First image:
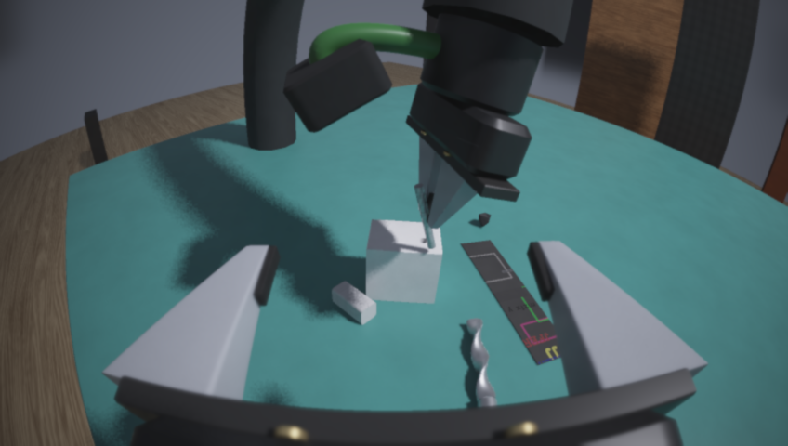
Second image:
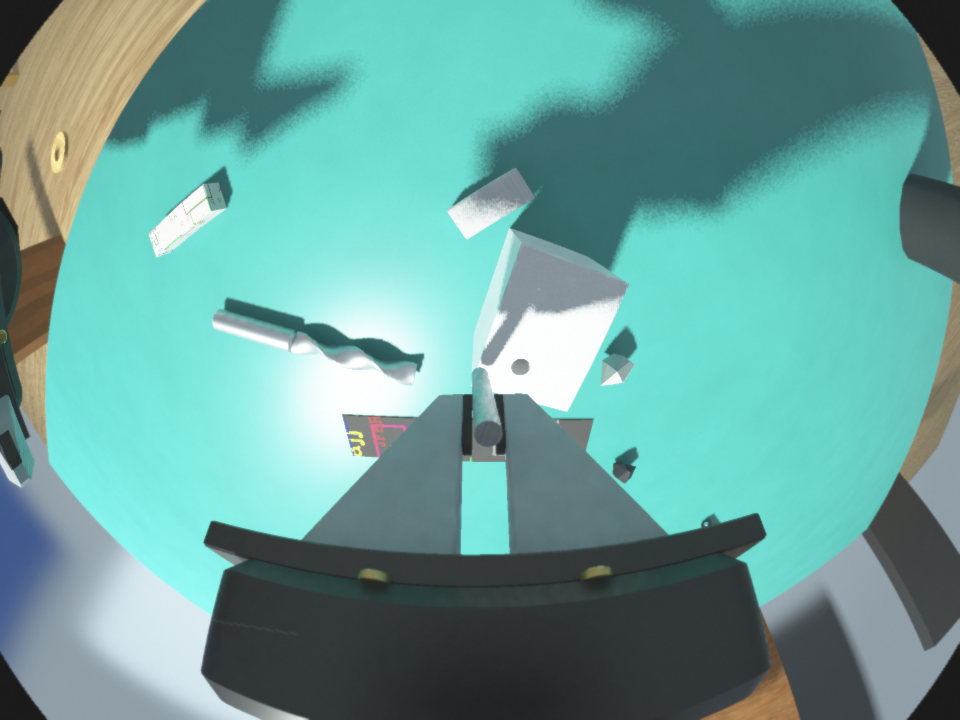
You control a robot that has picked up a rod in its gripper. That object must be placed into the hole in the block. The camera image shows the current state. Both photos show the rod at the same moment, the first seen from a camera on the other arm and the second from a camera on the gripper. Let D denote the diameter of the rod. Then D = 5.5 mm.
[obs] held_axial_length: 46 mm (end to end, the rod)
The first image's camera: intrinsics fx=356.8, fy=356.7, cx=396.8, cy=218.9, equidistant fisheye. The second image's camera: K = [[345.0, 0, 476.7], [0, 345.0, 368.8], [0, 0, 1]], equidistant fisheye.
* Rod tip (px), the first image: [431, 246]
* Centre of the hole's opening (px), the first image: [423, 240]
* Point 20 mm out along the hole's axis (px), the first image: [426, 215]
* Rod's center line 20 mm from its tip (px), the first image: [426, 221]
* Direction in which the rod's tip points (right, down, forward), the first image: [0.22, 0.80, 0.55]
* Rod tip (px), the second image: [479, 375]
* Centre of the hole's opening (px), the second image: [520, 367]
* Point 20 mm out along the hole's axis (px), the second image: [527, 401]
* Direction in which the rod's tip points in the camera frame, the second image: [-0.03, -0.22, 0.97]
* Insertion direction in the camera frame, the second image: [0.01, -0.48, 0.88]
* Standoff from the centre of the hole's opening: 4.7 mm
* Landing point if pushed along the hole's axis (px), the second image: [480, 368]
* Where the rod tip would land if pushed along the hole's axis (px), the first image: [430, 252]

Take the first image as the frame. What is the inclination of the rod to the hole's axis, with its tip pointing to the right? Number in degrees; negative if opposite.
15

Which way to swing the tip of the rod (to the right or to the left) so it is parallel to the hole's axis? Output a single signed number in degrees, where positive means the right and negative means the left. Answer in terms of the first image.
-15

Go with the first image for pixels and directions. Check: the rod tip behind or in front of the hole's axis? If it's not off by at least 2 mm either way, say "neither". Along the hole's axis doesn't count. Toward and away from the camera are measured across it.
In front

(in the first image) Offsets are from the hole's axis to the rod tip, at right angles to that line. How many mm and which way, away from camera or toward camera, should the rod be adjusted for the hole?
12.1 mm away from the camera.

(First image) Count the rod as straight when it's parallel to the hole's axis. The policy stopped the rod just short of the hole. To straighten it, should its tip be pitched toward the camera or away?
Its tip should be pitched toward the camera.

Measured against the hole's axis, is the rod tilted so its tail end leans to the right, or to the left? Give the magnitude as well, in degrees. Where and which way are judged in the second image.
4° right
